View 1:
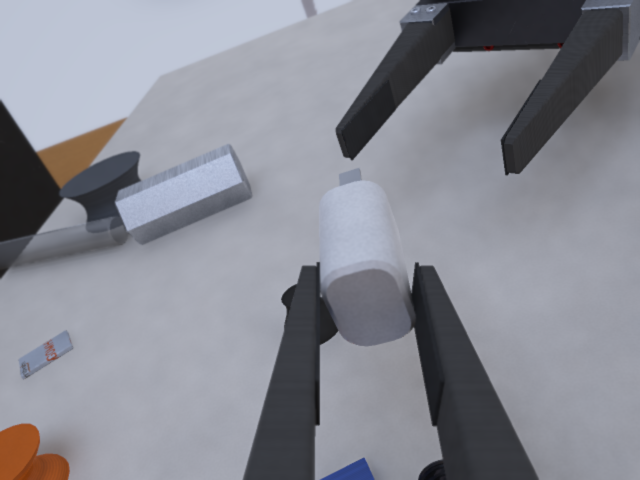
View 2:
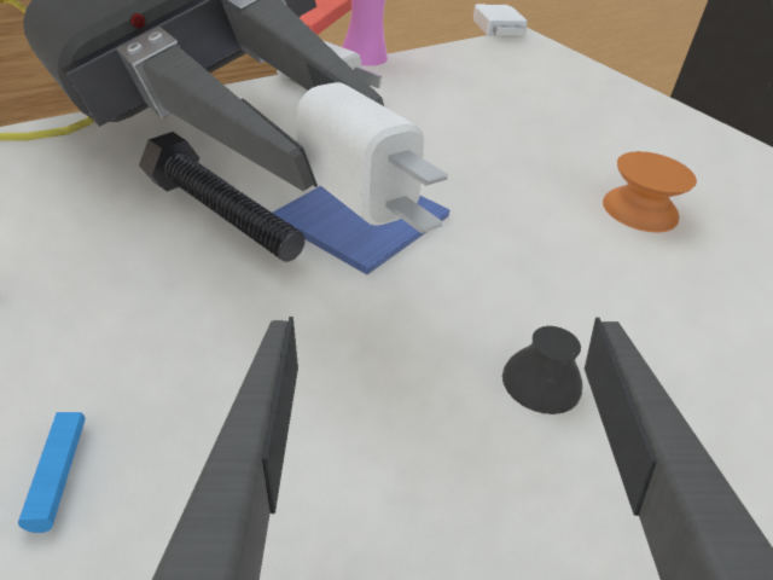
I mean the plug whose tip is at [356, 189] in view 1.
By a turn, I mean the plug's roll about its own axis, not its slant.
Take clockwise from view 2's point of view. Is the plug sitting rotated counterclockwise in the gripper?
no
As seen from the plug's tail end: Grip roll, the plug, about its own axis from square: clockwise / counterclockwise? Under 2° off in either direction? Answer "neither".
counterclockwise
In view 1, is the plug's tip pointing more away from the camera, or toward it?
away
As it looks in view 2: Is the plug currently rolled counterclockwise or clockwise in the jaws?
clockwise
